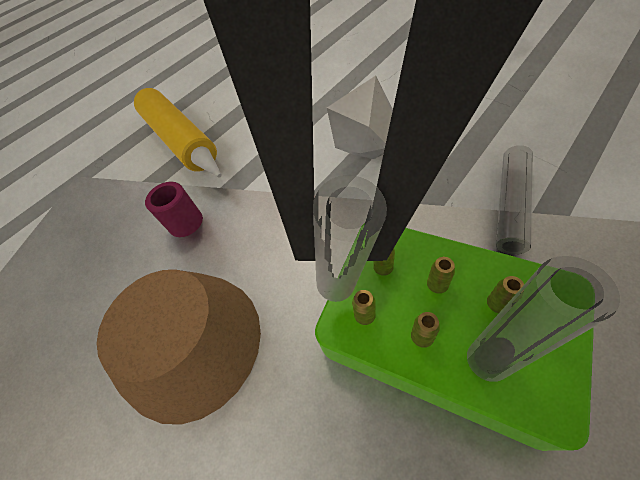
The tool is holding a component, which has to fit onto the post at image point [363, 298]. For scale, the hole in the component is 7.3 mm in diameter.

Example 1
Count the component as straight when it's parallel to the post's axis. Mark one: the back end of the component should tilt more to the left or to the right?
left
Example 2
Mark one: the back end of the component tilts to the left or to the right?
right
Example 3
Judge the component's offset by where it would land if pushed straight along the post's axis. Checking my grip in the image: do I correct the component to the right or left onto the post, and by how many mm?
Right, 7 mm
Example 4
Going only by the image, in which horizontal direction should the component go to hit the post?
Rightward
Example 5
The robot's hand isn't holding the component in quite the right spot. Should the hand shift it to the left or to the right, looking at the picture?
It should shift it to the right.
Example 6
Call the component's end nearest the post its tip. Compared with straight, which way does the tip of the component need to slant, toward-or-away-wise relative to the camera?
Toward the camera
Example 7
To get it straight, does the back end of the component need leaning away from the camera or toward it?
Away from the camera
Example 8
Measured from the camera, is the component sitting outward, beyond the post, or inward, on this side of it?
Outward
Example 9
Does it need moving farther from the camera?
No.
